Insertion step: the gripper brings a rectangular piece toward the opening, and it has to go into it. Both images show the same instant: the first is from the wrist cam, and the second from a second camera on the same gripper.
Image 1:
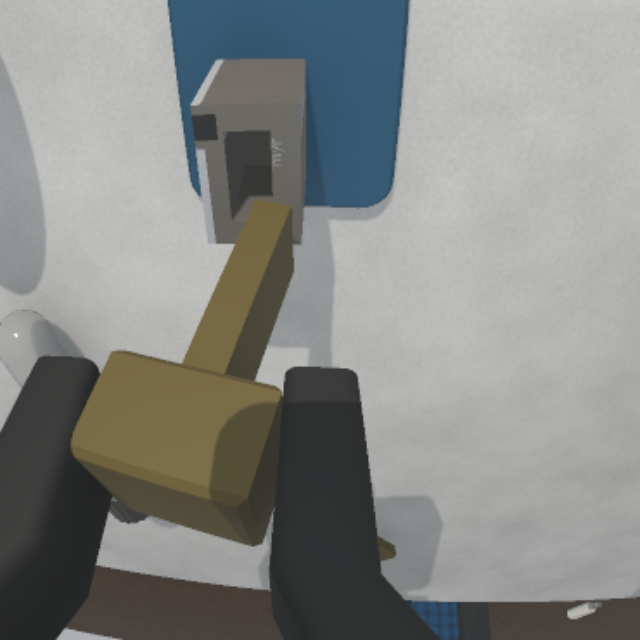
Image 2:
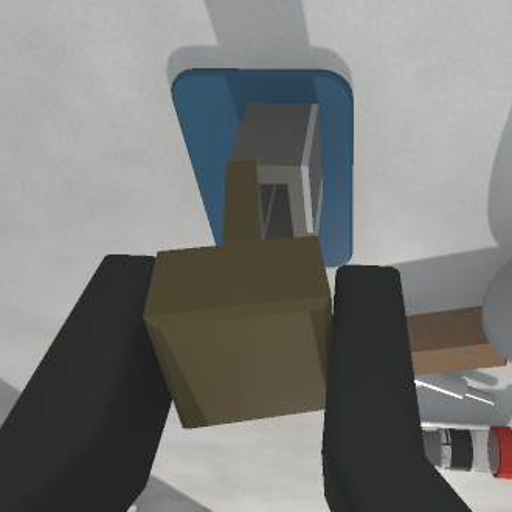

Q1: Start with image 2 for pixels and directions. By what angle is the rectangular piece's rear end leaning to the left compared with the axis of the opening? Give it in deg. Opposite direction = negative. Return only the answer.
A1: -9

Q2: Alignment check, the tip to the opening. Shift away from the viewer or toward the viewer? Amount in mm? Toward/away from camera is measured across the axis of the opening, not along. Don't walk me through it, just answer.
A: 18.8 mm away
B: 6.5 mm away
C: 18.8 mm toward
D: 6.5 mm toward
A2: B

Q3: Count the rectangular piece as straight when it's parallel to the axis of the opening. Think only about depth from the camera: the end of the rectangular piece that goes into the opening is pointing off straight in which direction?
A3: Away from the camera

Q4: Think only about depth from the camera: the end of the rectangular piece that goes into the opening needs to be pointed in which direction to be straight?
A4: Toward the camera
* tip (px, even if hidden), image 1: (277,233)
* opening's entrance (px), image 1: (249,178)
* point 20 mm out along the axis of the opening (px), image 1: (232,254)
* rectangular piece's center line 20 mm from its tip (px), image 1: (237,333)
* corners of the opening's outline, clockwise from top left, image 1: (223,131), (270,130), (274,222), (231,221)
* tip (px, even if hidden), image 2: (245,194)
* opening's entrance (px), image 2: (275,214)
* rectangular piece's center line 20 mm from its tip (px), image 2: (247,252)
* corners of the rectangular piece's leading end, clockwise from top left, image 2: (231,164), (251,162), (259,221), (240,223)
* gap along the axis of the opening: 3.4 mm
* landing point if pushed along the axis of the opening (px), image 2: (249,183)
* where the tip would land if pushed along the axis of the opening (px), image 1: (279,221)

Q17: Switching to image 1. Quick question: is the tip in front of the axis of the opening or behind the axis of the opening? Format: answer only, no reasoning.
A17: behind
